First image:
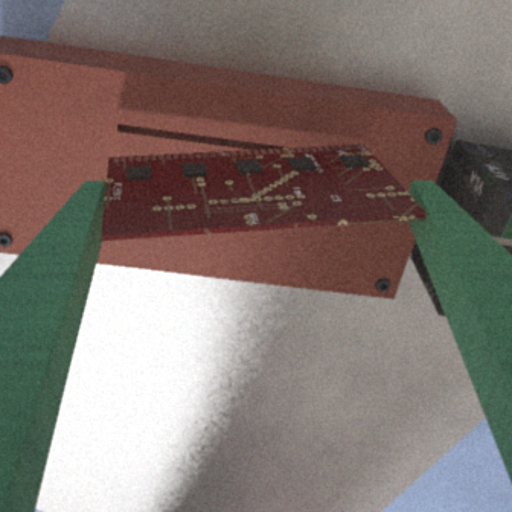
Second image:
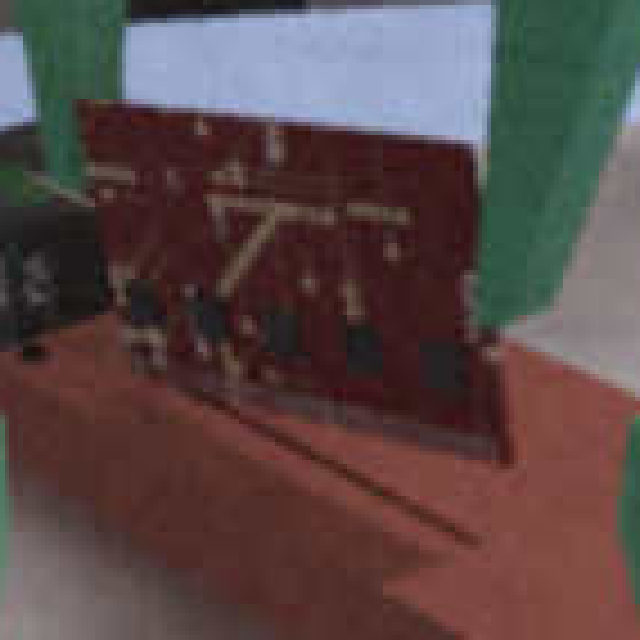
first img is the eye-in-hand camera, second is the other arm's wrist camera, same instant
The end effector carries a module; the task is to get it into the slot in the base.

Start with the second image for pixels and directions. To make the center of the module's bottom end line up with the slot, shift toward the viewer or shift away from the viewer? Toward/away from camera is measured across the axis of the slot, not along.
Away

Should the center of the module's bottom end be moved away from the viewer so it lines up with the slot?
Yes

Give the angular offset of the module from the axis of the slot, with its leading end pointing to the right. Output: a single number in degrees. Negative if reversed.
7

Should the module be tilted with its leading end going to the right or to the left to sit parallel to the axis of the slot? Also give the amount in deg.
Left, 7°

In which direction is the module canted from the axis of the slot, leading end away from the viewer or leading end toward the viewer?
Toward

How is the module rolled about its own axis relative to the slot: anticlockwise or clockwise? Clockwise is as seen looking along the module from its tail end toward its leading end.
Anticlockwise

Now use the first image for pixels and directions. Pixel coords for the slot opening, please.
(243, 145)

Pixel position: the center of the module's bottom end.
(238, 152)

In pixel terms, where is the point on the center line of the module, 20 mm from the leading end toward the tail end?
(250, 181)

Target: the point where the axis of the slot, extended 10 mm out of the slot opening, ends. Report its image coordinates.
(245, 160)

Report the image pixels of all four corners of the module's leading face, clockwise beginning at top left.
(114, 156), (358, 144), (357, 149), (114, 162)

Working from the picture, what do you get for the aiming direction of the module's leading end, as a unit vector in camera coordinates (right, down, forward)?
[-0.13, -0.41, 0.90]

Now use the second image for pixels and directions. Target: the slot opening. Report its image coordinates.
(302, 449)

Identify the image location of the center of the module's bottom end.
(308, 417)

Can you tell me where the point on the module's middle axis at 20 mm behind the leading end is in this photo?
(285, 285)

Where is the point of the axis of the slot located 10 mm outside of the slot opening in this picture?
(299, 385)

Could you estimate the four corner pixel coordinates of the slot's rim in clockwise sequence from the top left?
(148, 373), (161, 368), (481, 539), (467, 545)

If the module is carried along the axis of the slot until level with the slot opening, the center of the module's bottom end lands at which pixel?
(309, 453)

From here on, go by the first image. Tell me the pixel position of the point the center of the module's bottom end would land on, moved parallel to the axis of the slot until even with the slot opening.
(238, 144)

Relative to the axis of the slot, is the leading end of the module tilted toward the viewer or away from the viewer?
Away

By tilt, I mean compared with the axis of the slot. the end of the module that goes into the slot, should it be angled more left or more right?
right
